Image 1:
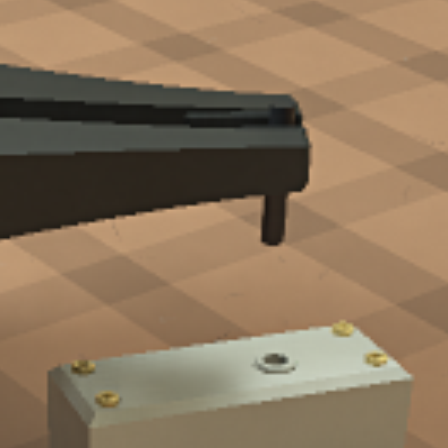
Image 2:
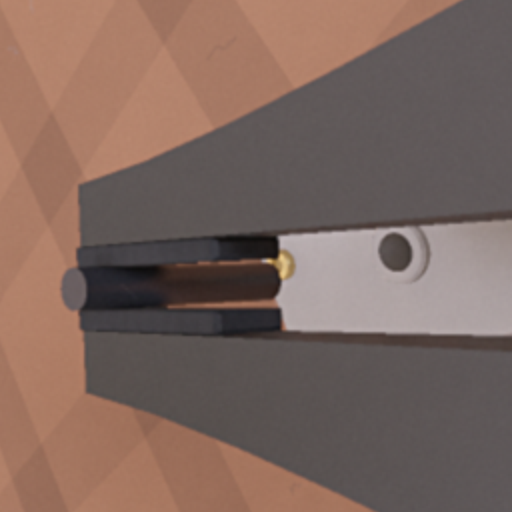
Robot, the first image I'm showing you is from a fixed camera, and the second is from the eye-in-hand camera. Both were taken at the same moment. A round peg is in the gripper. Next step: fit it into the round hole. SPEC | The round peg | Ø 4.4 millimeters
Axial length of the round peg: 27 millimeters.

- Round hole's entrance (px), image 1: [275, 359]
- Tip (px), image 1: [272, 240]
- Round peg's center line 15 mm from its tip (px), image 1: [278, 165]
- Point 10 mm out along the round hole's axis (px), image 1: [279, 312]
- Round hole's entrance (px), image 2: [395, 252]
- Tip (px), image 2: [267, 281]
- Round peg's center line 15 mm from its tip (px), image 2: [163, 285]
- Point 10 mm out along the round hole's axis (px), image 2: [340, 263]
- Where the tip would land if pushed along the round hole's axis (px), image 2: [411, 252]
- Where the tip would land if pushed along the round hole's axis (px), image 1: [263, 359]
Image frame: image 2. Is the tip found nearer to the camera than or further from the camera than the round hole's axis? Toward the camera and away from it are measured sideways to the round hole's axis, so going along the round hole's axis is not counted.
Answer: Nearer
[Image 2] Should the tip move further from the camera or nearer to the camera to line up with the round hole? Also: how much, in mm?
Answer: Further, 2.3 mm
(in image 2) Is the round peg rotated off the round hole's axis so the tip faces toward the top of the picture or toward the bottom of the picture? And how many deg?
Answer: Down, 7 degrees
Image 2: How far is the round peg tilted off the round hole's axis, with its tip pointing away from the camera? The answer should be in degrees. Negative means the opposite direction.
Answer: +1
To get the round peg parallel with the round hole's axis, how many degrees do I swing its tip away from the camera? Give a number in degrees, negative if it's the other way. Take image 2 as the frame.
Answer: -1
